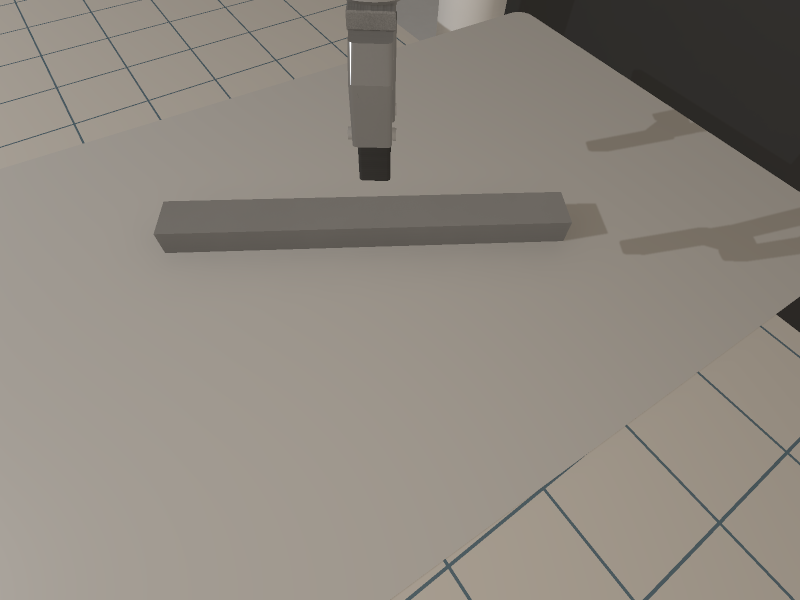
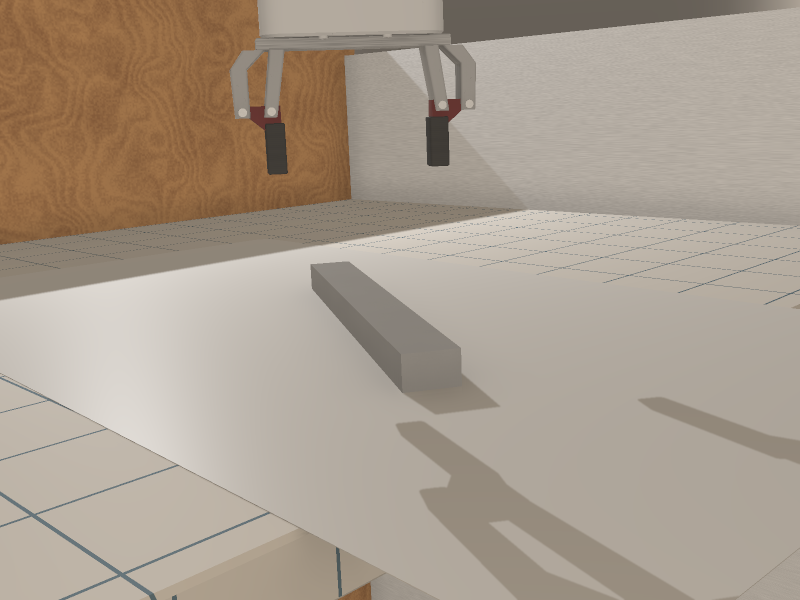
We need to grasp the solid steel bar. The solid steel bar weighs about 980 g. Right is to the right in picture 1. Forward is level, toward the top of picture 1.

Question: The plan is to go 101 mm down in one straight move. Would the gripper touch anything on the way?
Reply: Yes.
